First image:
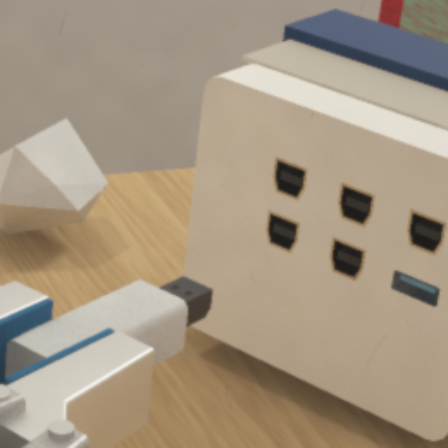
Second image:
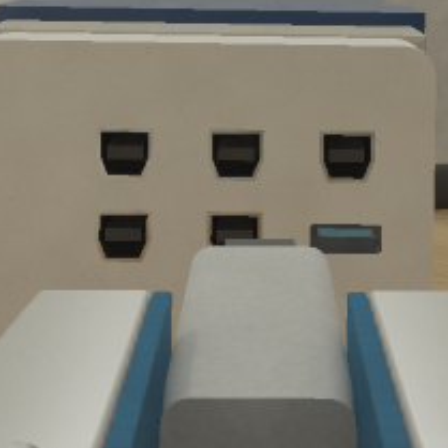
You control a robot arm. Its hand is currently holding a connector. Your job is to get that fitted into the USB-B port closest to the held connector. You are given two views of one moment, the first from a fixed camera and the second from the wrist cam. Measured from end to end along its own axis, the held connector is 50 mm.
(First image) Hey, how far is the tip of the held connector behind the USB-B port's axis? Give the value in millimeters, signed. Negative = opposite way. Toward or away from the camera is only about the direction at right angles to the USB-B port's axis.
-3.2
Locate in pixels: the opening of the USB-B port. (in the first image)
(355, 205)
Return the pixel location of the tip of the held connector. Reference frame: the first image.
(197, 297)
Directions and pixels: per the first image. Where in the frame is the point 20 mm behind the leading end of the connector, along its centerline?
(135, 327)
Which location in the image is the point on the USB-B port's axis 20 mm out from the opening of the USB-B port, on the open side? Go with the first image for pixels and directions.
(307, 228)
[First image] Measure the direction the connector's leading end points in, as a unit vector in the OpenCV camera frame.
[0.68, -0.30, 0.67]
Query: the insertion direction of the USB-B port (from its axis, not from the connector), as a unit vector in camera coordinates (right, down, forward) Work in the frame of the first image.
[0.68, -0.30, 0.67]
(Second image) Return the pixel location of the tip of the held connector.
(259, 269)
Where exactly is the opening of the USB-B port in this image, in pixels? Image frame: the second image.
(236, 155)
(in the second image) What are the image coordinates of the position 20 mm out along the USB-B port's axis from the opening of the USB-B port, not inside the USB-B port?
(232, 180)
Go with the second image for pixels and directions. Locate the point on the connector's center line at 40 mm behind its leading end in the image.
(258, 420)
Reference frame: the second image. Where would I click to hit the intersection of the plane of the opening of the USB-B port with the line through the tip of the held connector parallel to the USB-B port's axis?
(261, 156)
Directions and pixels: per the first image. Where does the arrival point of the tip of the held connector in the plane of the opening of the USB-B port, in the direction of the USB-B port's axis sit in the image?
(370, 212)
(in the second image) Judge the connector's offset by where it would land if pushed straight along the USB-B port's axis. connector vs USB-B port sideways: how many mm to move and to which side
4.4 mm, left
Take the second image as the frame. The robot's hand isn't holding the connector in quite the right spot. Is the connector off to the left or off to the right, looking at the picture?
It's off to the right.
